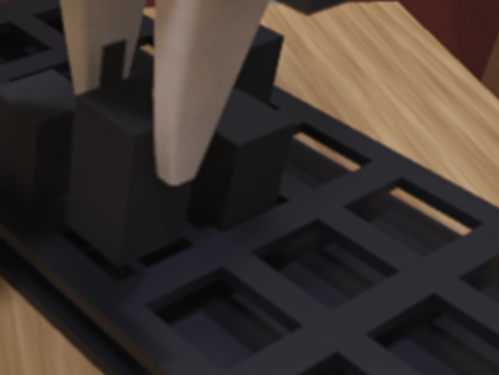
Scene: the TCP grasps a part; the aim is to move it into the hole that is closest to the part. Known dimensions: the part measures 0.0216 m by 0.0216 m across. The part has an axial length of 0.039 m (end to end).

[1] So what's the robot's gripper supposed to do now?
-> It's lined up and straight, so slide it straight in.

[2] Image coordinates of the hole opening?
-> (123, 236)

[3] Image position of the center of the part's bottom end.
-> (123, 231)

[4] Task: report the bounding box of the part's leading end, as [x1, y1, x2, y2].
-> [68, 199, 179, 266]

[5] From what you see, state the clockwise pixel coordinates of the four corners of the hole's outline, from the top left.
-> (52, 227), (128, 195), (195, 245), (117, 282)

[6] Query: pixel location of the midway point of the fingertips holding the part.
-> (135, 149)

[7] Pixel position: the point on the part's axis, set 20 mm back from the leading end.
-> (131, 168)

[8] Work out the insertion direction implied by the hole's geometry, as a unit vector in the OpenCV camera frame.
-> [-0.02, 0.79, 0.61]

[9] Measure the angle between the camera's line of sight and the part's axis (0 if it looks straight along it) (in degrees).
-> 53°

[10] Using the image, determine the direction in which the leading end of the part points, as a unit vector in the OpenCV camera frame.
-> [-0.02, 0.79, 0.61]

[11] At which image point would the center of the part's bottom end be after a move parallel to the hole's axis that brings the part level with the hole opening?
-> (123, 236)
